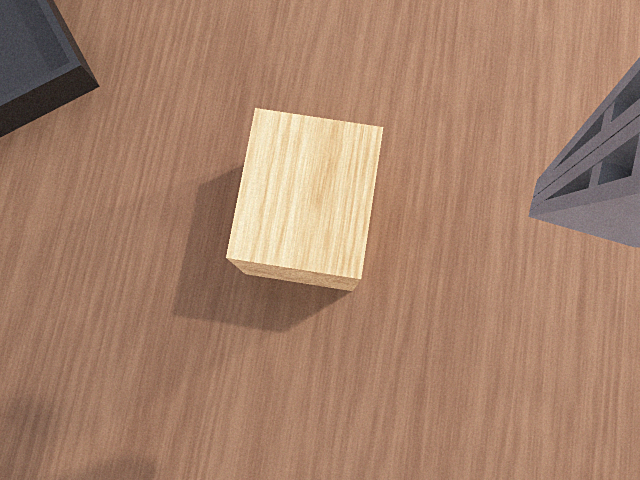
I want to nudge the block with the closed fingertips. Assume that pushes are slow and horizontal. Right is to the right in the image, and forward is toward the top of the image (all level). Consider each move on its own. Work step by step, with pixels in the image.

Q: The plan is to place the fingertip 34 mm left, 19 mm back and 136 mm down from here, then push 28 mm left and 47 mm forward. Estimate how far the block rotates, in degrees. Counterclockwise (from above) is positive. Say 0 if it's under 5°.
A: Center of mass: [308, 207]
Path: [330, 340] to [262, 224]
Looking along the push, its line passes 22 mm left of the center of mass.
Pushing on the left turns it clockwise.
Answer: -24

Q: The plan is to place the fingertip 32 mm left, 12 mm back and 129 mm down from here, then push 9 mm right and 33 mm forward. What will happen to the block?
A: Center of mass: [308, 207]
Path: [336, 321] to [358, 236]
Looking along the push, its line passes 24 mm right of the center of mass.
Pushing on the right turns it counterclockwise.
Answer: It slides, and turns counterclockwise by about 15° (seen from above).
